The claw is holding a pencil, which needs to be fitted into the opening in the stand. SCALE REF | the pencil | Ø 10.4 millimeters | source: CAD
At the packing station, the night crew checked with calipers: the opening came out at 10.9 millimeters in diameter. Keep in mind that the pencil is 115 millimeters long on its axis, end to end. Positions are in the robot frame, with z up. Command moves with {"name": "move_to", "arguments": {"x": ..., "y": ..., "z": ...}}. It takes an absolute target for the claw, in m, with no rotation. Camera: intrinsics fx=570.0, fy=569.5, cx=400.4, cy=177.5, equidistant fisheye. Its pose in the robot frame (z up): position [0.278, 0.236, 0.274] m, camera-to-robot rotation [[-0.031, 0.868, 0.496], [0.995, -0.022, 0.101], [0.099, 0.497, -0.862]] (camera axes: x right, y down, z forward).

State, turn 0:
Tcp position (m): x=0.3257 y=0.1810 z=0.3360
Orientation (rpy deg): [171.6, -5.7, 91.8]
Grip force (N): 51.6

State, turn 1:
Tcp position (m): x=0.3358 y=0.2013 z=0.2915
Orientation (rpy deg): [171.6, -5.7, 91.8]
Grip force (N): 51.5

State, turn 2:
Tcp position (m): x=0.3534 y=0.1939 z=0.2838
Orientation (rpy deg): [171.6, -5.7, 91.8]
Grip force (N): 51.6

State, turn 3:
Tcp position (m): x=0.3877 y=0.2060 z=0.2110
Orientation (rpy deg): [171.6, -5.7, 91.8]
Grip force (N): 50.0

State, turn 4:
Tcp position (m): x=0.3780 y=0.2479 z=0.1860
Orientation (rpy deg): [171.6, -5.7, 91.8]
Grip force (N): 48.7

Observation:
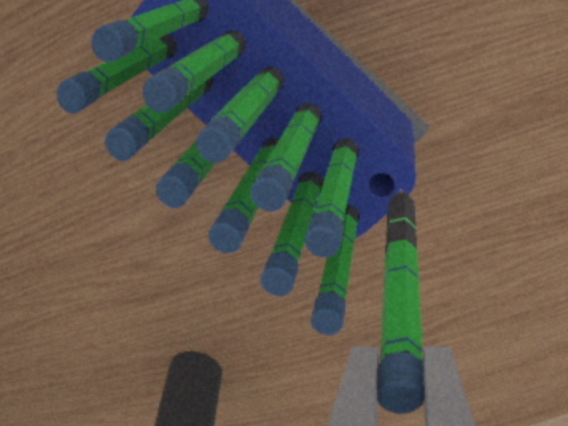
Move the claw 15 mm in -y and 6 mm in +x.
{"name": "move_to", "arguments": {"x": 0.3840, "y": 0.2329, "z": 0.1860}}

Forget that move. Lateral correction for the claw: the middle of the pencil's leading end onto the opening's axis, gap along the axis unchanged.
{"name": "move_to", "arguments": {"x": 0.3807, "y": 0.2400, "z": 0.1854}}

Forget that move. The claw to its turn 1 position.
{"name": "move_to", "arguments": {"x": 0.3358, "y": 0.2013, "z": 0.2915}}
